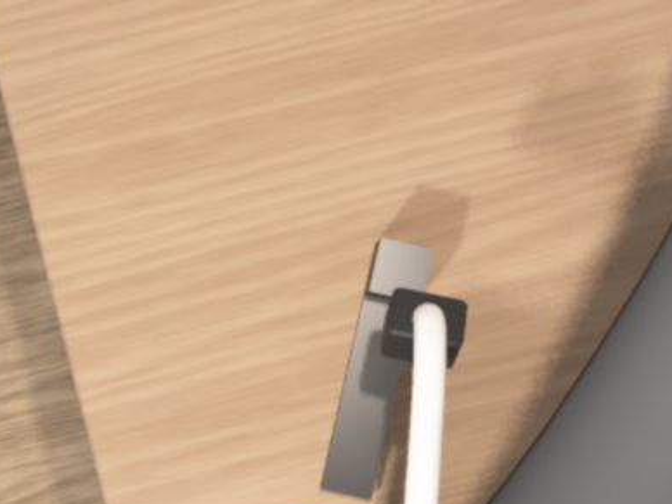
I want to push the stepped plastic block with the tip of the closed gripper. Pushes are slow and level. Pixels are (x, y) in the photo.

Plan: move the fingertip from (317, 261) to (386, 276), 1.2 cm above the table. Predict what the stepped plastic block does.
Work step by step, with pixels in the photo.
In the photo, it goes mostly right.
The center of mass is at (382, 335).
The push's line passes above the center of mass.
Pushing right, above the center of mass, turns it clockwise.
Answer: It slides, and turns clockwise by about 15° (seen from above).
